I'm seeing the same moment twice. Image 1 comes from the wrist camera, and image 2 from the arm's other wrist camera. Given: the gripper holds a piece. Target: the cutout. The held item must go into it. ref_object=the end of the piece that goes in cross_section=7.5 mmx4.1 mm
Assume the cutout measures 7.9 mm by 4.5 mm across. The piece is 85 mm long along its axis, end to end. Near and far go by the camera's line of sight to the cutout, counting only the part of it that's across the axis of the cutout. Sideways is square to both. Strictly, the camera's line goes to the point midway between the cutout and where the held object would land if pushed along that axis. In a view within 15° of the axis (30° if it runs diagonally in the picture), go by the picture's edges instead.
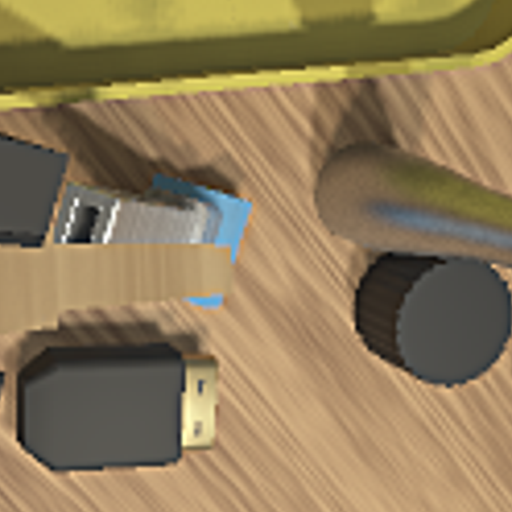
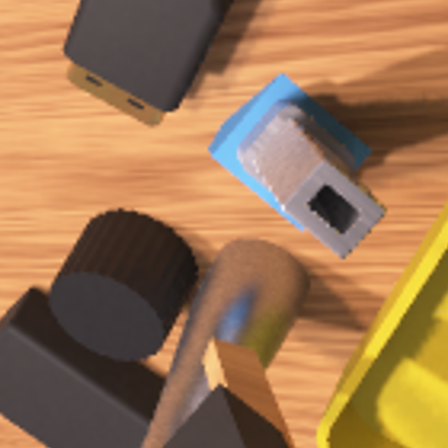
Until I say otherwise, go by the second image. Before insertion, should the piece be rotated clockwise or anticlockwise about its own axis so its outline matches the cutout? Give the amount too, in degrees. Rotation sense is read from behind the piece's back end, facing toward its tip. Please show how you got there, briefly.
Across its tip, its midline runs from [207, 348] to [251, 362]
Matched to the cutout, that would run from [211, 341] to [246, 369]
So it's rolled about 21° anticlockwise
Final answer: Clockwise, 21°
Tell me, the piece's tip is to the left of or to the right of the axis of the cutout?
Left
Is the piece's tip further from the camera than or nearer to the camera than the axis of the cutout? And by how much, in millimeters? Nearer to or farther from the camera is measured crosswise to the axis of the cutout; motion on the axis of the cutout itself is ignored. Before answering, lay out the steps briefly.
The second image: tip at [229, 355], cutout at [334, 209]
The first image: tip at [220, 270], cutout at [81, 228]
Let g be the gap along the axis, d the offset away from the second image's camera, and s the offset to the right in the second image
s ≈ -24.9 mm
In the second image it looks 8.0 mm out along the axis: 0.28 g + 0.94 d + 0.18 s = 8.0
In the first image it looks -21.9 mm out along the axis: 0.44 g - 0.49 d + 0.76 s = -21.9
Solving: g = 6.0 mm, d = 11.5 mm
Final answer: Further, 11.5 mm
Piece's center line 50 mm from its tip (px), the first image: [59, 277]
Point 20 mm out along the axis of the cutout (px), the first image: [23, 221]
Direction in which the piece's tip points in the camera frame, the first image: [0.47, -0.07, 0.88]
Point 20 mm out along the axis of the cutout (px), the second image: [358, 240]
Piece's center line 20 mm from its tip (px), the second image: [241, 391]
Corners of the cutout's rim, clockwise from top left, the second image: [326, 182], [363, 214], [343, 236], [306, 205]
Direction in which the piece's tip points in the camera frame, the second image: [0.04, -0.35, 0.94]
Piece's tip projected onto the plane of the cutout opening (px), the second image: [225, 344]
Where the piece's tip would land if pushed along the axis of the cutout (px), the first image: [231, 270]
